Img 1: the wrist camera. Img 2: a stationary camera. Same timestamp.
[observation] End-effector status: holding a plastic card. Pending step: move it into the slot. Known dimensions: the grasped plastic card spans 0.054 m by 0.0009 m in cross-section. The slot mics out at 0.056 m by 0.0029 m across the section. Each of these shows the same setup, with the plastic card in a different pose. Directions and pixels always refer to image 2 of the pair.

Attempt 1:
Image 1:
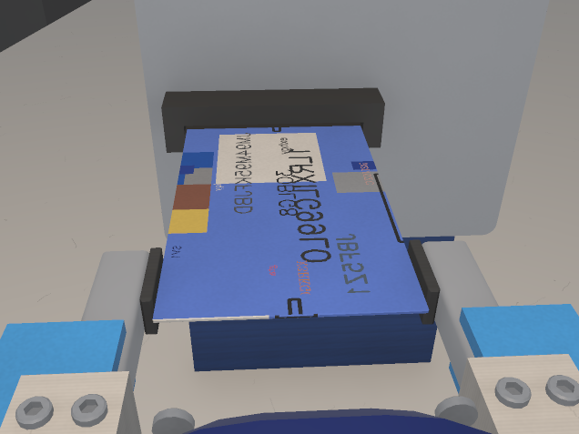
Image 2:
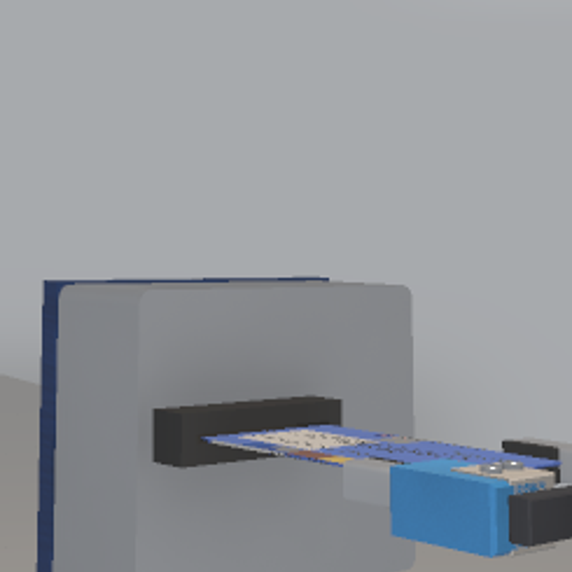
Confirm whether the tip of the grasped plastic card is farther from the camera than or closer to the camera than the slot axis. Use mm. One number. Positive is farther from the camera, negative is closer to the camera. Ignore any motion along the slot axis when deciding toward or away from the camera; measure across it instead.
0.0

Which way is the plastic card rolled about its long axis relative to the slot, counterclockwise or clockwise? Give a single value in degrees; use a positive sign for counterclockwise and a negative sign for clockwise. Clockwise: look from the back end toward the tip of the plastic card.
0

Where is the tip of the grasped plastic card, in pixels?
(265, 432)

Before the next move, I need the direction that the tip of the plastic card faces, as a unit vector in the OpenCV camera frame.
[-0.62, 0.11, 0.78]

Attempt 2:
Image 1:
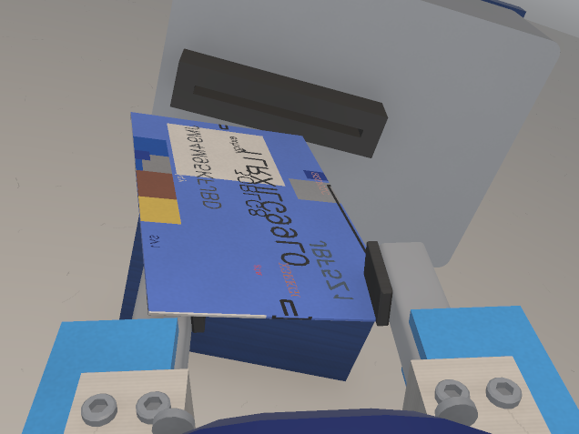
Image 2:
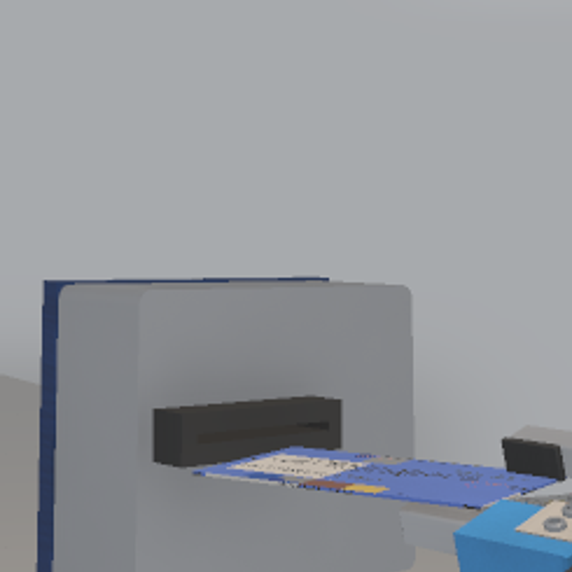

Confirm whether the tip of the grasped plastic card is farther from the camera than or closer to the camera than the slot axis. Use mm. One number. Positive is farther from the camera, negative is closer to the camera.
-16.2

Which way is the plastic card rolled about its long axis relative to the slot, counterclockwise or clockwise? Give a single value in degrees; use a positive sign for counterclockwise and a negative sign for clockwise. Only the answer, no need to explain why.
1

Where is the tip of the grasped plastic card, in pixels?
(245, 459)

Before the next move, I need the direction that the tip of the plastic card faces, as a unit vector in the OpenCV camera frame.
[-0.78, 0.10, 0.62]

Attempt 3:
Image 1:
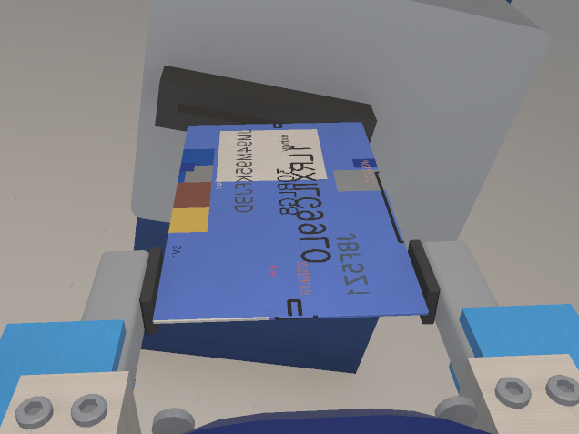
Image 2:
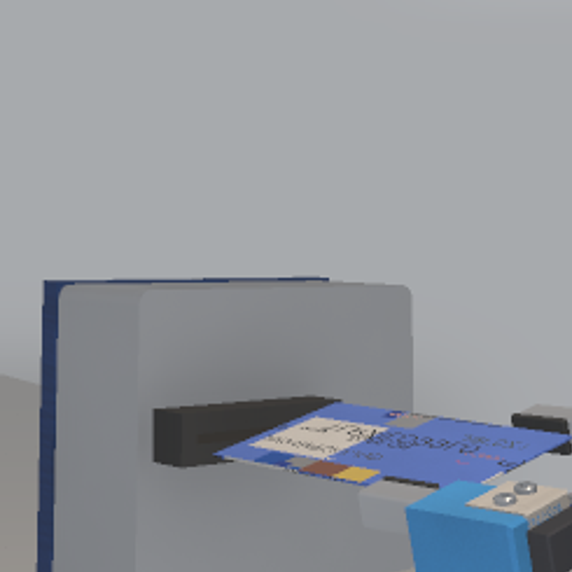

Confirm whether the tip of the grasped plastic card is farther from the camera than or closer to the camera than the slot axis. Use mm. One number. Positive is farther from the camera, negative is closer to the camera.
2.1

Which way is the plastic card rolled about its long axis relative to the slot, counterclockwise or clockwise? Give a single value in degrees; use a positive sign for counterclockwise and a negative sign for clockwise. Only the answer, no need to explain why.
12

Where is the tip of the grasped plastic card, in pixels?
(277, 428)

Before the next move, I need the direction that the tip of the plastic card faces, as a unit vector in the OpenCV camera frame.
[-0.62, 0.11, 0.78]

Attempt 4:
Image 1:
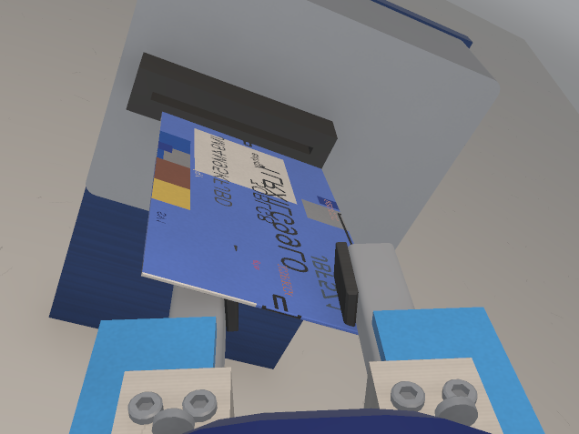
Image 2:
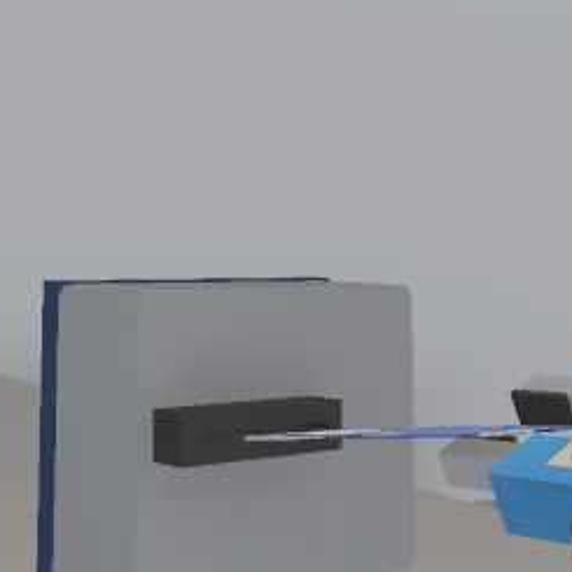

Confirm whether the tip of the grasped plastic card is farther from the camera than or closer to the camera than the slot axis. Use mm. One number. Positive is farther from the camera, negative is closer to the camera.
2.9

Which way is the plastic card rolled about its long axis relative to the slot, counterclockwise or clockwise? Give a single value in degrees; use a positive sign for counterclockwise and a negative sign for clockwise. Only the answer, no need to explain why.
-1

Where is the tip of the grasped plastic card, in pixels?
(299, 433)

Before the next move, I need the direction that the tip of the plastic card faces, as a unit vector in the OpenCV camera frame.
[-0.63, 0.23, 0.74]
